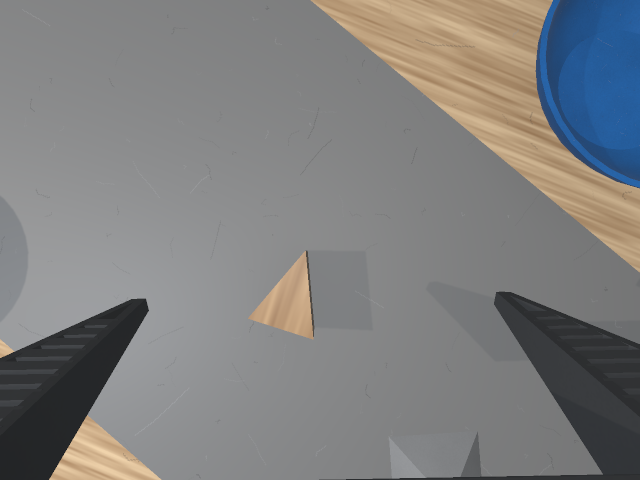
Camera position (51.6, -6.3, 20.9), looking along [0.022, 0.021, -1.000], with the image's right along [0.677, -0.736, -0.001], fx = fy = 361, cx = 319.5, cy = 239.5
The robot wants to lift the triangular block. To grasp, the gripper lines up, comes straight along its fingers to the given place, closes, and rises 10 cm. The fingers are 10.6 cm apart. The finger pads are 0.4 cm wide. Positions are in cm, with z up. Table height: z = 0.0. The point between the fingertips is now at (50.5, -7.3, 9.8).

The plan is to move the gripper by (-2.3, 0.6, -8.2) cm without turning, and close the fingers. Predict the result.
It's held firmly, and lifts cleanly.

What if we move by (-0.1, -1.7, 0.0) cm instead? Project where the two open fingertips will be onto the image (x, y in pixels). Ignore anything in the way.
(185, 343) and (534, 336)

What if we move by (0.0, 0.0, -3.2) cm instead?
(186, 292) and (455, 287)

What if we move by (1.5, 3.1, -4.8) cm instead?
(171, 215) and (412, 211)

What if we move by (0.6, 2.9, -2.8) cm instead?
(138, 229) and (414, 224)

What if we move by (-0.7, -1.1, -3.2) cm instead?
(195, 324) and (464, 319)
